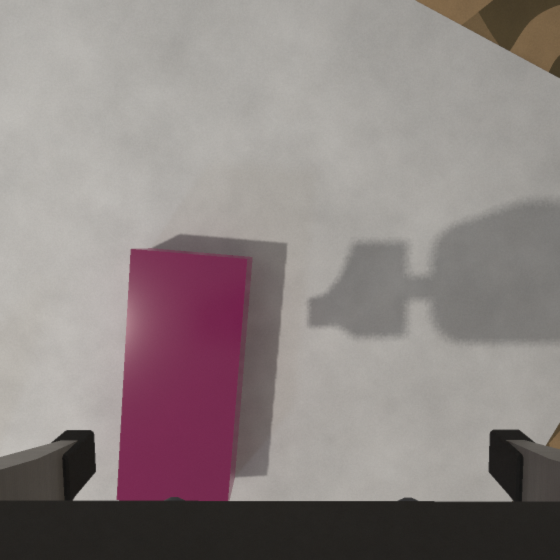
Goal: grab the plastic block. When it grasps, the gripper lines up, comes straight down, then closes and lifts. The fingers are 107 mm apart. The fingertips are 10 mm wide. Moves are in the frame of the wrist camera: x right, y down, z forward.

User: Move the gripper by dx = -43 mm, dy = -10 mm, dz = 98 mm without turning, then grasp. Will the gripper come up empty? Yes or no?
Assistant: No

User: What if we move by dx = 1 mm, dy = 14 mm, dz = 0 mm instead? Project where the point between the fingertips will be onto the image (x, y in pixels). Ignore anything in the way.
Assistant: (292, 503)

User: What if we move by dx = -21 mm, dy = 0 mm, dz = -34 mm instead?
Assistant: (185, 520)

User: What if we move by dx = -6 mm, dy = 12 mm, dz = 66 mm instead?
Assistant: (272, 417)

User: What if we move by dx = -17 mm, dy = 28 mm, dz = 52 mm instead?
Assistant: (243, 470)

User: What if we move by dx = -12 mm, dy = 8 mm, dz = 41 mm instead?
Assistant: (255, 429)

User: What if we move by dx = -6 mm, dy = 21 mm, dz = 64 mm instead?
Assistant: (271, 440)

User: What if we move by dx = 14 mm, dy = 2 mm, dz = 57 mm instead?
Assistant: (322, 401)

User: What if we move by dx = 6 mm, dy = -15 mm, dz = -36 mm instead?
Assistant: (325, 450)
